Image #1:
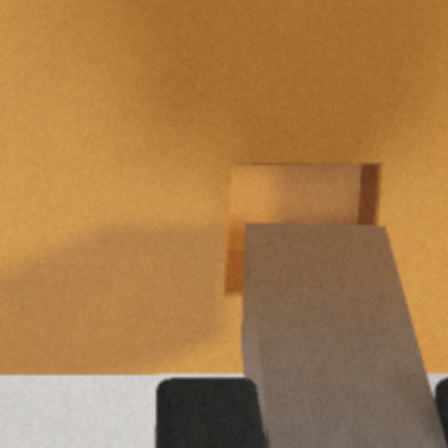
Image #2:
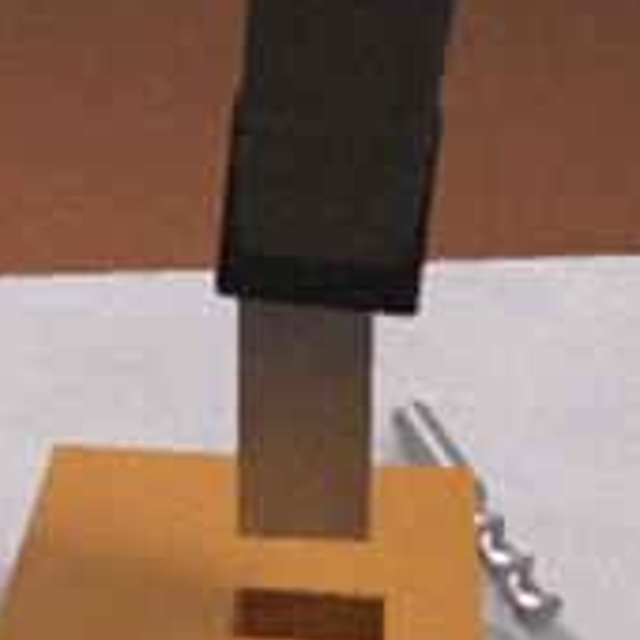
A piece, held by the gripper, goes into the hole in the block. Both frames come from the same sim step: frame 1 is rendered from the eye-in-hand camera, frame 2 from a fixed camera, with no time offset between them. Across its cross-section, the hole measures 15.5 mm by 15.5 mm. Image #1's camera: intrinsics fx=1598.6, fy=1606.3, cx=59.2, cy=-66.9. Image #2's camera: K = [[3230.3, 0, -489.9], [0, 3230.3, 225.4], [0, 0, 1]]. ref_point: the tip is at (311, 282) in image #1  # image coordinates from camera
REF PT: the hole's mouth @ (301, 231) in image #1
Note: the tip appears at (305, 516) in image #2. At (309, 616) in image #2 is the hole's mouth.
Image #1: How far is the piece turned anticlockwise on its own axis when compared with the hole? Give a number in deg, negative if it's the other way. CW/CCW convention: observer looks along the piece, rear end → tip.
0
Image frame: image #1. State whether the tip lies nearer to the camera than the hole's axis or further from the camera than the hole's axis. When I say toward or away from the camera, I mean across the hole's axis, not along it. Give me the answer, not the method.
Nearer
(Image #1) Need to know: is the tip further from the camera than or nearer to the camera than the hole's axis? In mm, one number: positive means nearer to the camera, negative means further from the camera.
1.1
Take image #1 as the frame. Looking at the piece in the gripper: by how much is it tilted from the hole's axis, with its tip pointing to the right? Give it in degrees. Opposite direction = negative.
2
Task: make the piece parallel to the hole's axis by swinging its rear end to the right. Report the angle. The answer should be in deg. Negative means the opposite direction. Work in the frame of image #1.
2
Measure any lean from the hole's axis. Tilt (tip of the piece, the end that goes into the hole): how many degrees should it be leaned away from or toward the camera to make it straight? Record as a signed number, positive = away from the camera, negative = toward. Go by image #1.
-2°
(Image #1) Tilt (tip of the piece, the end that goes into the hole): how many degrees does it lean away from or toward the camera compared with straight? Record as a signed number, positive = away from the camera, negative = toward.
2°
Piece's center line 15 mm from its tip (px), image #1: (326, 369)
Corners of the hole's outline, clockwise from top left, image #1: (230, 166), (379, 165), (370, 294), (226, 294)
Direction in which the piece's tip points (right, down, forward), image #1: [0.06, -0.32, 0.95]
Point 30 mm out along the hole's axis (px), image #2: (321, 349)
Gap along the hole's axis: 11.5 mm
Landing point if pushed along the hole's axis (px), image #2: (300, 617)
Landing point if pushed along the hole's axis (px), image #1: (295, 223)
